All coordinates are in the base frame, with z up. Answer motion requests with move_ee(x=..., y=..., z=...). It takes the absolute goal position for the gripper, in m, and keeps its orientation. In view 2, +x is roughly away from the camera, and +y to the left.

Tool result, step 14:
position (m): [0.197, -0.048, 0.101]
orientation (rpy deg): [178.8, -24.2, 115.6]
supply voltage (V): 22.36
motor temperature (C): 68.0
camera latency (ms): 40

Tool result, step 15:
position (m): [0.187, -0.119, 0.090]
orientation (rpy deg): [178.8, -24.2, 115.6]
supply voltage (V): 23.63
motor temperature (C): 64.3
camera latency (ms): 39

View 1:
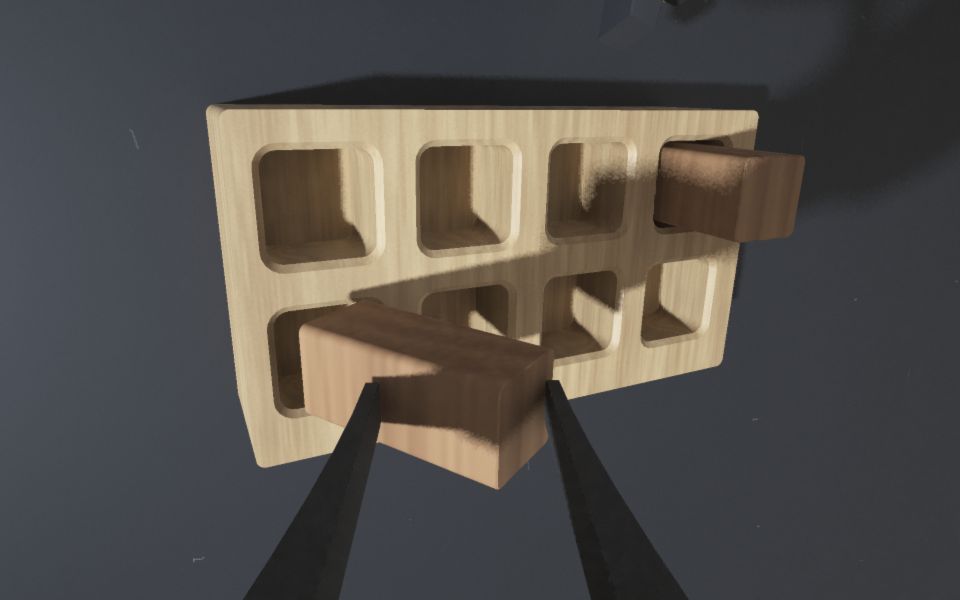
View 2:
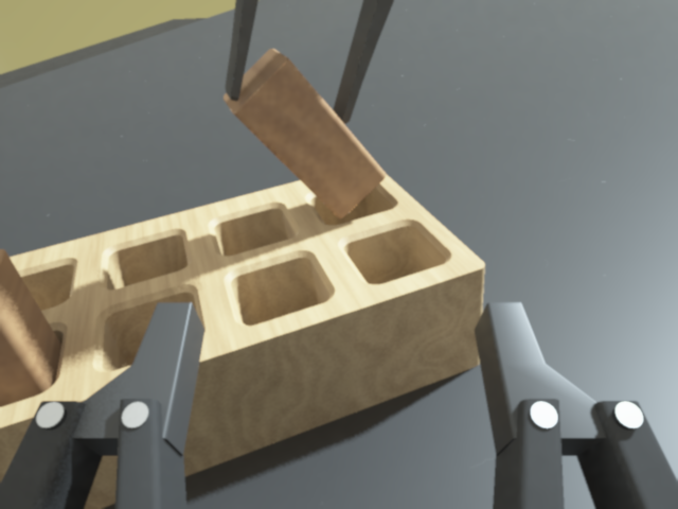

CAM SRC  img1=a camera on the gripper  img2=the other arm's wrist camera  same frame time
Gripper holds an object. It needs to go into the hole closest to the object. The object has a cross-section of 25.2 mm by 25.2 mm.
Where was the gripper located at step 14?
[0.197, -0.048, 0.101]
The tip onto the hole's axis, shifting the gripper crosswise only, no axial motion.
move_ee(x=0.191, y=-0.117, z=0.090)
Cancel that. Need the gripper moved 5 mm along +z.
move_ee(x=0.187, y=-0.119, z=0.095)
